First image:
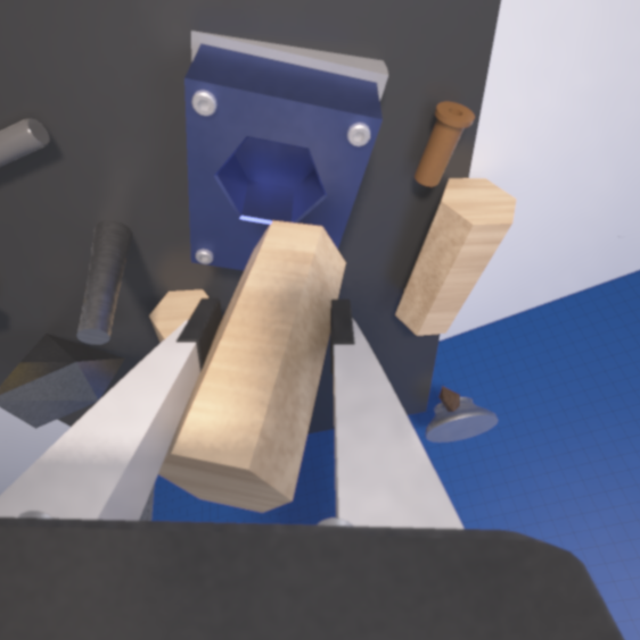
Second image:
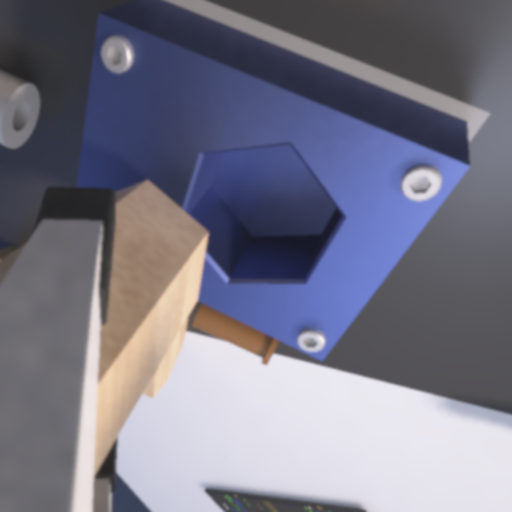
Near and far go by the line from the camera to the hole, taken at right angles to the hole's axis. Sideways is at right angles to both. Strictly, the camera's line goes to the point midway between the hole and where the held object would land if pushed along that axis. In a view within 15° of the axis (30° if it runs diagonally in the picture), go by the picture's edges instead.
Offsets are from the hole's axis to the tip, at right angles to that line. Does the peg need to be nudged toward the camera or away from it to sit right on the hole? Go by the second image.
Toward it
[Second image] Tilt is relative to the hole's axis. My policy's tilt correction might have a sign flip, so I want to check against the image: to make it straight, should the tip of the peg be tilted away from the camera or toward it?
The tip should be tilted toward the camera.
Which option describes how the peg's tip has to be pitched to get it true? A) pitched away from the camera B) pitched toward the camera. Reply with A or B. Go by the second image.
B
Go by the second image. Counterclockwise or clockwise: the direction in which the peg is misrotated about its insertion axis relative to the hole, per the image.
counterclockwise
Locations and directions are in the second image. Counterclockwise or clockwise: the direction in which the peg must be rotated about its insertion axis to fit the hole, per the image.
clockwise
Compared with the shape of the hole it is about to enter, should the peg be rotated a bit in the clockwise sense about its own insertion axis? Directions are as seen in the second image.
Yes
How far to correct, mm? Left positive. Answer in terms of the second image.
-17 mm
